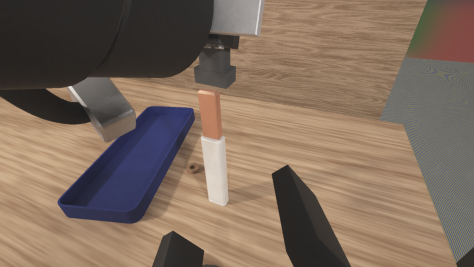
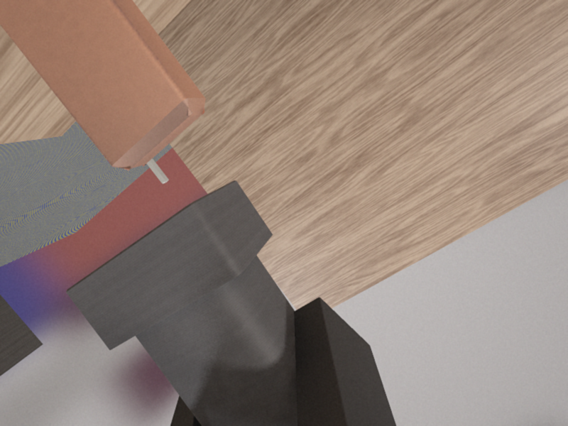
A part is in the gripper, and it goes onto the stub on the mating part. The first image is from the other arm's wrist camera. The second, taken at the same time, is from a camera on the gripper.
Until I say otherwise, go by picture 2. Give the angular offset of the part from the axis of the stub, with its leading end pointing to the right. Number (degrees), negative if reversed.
3
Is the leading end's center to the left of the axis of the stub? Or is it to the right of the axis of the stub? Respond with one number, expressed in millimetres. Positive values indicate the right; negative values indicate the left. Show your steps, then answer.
Leading end at (155, 232), stub at (166, 141)
Gap along the axis ≈ 11.6 mm
Pushed straight on, it lands at (113, 180)
Its miss has a component of 65.1 px to the left
Scale that way ≈ 5.8 px/mm
Offset = 65.1 / 5.8 = 11.2 mm
Answer: -11.2
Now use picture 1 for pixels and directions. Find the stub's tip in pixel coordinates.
(208, 90)
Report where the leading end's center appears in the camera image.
(215, 81)
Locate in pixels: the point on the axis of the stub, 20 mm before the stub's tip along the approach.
(206, 68)
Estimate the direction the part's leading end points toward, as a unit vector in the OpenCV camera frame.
[-0.02, 0.80, 0.59]
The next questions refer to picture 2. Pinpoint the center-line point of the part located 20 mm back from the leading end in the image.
(218, 321)
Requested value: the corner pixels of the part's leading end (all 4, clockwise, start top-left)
(61, 293), (191, 202), (237, 178), (131, 251)
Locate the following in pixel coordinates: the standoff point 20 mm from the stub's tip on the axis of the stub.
(234, 231)
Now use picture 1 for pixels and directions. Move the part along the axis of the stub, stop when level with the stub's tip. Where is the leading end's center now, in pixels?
(216, 93)
